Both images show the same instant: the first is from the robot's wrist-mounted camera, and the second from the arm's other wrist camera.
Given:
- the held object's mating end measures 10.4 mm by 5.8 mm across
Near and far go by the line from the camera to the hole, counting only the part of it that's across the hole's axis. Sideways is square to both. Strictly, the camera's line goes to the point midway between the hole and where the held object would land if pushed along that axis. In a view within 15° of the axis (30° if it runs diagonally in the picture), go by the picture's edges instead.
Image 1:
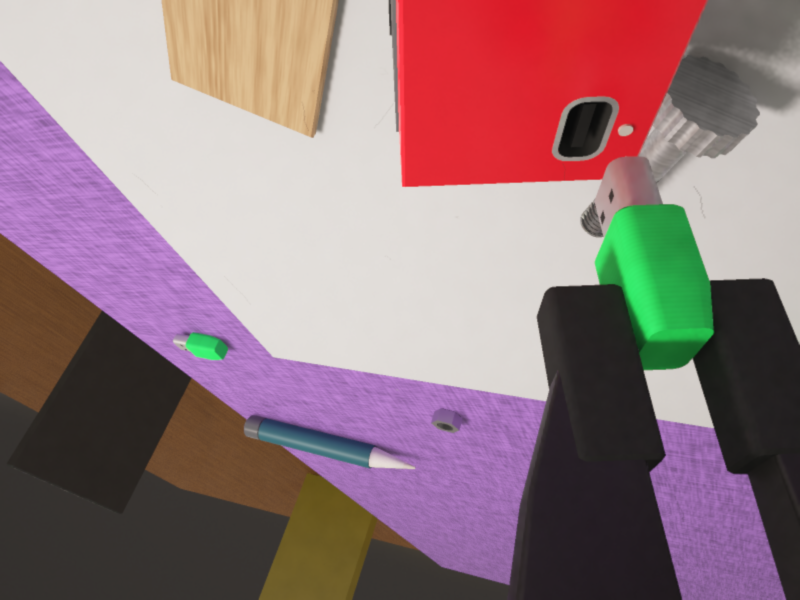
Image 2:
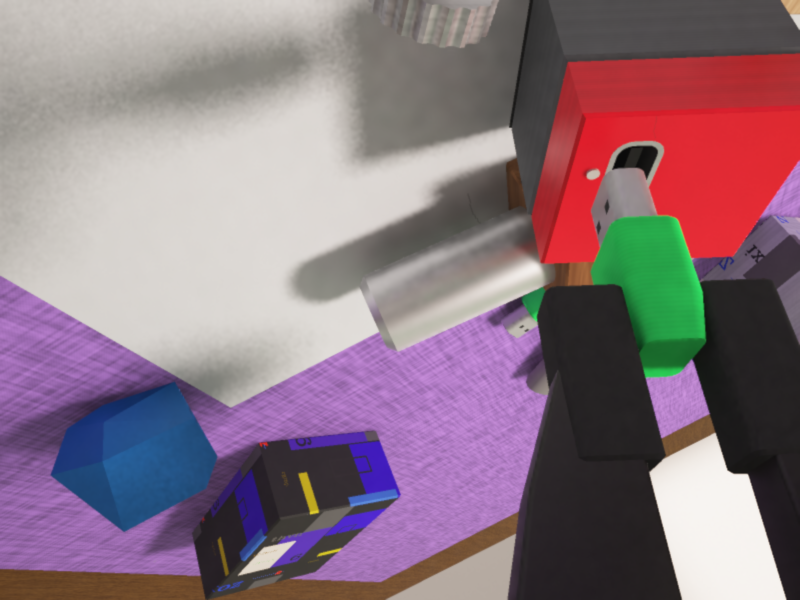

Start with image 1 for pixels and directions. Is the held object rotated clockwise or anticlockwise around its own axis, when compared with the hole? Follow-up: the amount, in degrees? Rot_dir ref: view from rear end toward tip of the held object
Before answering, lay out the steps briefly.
Across its tip, its midline runs from [600, 182] to [641, 180]
Matched to the hole, that would run from [600, 182] to [641, 180]
So it's rolled about 0°
Final answer: 0 degrees

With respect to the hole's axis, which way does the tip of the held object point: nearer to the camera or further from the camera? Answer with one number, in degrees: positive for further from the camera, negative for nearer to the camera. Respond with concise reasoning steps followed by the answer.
If it were straight, the held object would be seen about 53° from end-on
It's seen about 51° from end-on
Its rear end leans 53 - 51 = 2° nearer to the camera, so its tip points further from the camera
Final answer: 2

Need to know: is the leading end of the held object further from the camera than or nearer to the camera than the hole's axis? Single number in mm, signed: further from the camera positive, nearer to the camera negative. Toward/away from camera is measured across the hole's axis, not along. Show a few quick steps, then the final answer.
Image 1: tip at [620, 181], hole at [584, 130]
Image 2: tip at [616, 192], hole at [630, 171]
Let g be the gap along the axis, d the offset away from image 1's camera, and s the offset to the right in image 1
s ≈ 3.0 mm
In image 1 it looks 8.4 mm out along the axis: 0.74 g + 0.67 d - 0.01 s = 8.4
In image 2 it looks 2.1 mm out along the axis: 0.76 g - 0.65 d - 0.04 s = 2.1
Solving: g = 7.0 mm, d = 4.8 mm
Final answer: 4.8
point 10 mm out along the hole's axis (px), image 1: [597, 184]
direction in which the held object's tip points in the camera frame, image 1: [-0.04, -0.85, 0.53]
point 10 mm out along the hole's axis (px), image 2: [646, 220]
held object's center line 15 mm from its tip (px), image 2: [640, 278]
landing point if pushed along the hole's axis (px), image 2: [605, 157]
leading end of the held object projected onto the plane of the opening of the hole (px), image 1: [610, 144]

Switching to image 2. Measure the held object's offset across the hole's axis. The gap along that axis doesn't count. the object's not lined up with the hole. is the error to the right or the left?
to the left
